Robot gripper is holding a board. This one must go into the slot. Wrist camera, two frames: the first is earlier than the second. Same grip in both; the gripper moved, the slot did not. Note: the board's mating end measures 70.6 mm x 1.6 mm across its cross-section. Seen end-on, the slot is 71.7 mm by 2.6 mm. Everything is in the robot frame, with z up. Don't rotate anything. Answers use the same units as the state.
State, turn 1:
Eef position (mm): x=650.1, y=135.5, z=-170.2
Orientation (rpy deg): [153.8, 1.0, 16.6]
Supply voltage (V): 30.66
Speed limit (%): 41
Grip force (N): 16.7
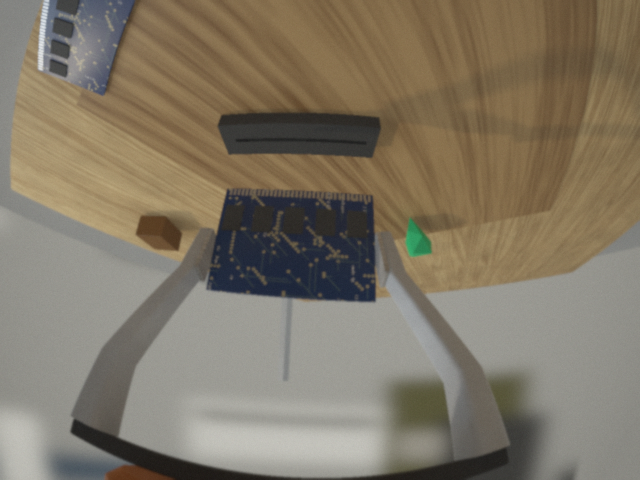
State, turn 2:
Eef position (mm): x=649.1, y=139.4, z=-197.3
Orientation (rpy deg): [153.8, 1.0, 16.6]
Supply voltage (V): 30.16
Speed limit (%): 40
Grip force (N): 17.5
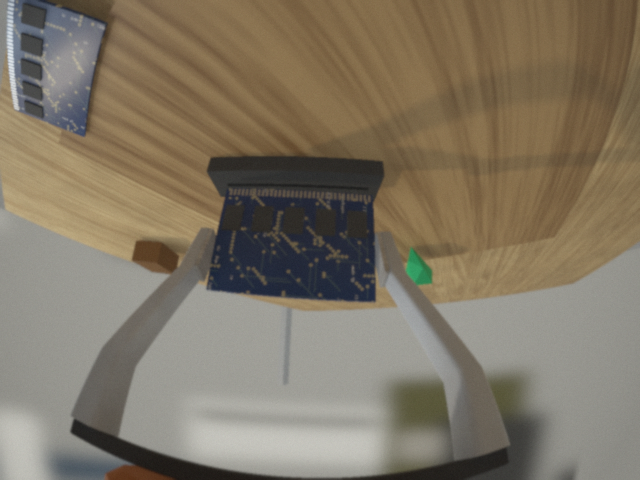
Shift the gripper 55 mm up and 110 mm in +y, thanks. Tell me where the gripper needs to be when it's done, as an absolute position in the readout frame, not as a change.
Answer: x=649.1, y=249.4, z=-142.3

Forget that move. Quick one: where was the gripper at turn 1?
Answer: x=650.1, y=135.5, z=-170.2

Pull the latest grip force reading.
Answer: 17.5 N
